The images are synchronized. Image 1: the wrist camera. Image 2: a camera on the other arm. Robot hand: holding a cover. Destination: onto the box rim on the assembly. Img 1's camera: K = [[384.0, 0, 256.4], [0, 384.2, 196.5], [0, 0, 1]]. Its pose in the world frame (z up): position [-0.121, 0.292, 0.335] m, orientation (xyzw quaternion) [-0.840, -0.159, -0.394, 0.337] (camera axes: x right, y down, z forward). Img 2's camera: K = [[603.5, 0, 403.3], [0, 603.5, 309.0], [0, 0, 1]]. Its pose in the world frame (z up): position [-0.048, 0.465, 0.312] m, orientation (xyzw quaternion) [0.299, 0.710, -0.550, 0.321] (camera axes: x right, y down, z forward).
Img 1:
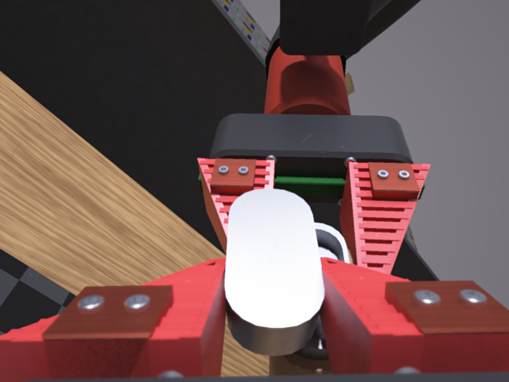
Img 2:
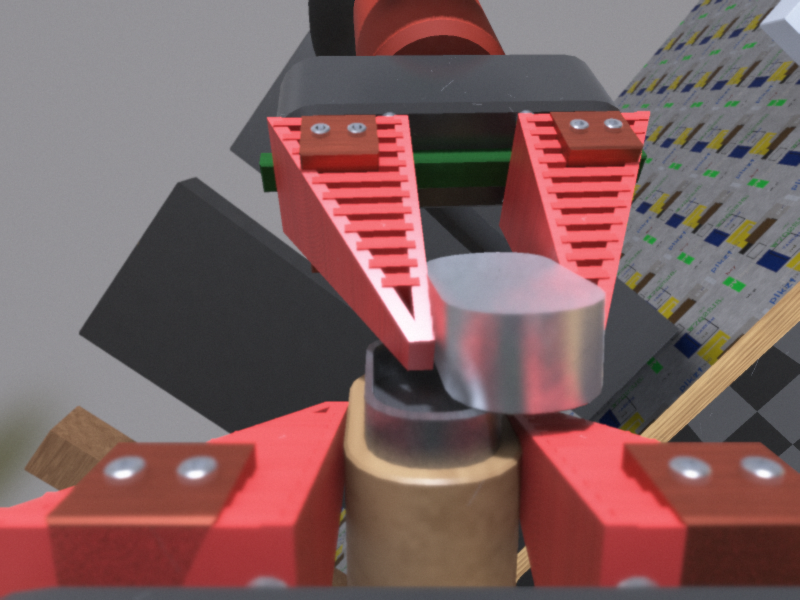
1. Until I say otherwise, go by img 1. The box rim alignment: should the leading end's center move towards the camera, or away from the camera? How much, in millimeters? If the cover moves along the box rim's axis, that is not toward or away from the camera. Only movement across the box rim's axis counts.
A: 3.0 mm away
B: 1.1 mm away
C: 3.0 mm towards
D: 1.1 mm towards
A

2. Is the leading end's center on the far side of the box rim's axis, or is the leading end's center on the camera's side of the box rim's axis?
Camera's side

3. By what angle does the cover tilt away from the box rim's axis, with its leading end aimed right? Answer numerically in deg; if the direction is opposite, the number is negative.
-3

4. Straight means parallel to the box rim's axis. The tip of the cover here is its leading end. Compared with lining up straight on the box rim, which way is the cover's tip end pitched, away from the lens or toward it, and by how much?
Toward the lens, 2°

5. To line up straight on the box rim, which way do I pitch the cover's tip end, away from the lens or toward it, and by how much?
Away from the lens, 2°

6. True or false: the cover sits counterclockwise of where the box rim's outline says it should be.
True.

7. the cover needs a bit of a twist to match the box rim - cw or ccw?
cw
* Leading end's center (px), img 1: [269, 278]
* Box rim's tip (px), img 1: [315, 277]
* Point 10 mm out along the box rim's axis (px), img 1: [318, 258]
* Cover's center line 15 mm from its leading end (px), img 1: [272, 248]
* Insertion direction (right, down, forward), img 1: [0.03, 0.70, 0.71]
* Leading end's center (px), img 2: [503, 358]
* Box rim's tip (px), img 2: [426, 368]
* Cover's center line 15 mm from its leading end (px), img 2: [502, 281]
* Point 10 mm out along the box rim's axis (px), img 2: [427, 316]
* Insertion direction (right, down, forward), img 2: [0.00, 0.97, 0.23]
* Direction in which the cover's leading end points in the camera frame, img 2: [0.05, 0.96, 0.27]
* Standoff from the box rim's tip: 1.3 mm
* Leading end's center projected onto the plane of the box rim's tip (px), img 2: [502, 365]
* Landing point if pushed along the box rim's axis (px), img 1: [269, 281]

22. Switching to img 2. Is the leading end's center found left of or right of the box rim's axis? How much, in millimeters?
Right, 14.2 mm

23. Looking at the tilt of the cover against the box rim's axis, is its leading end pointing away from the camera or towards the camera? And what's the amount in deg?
Away, 2°

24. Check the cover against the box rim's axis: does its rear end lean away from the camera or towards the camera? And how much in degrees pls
Towards, 2°
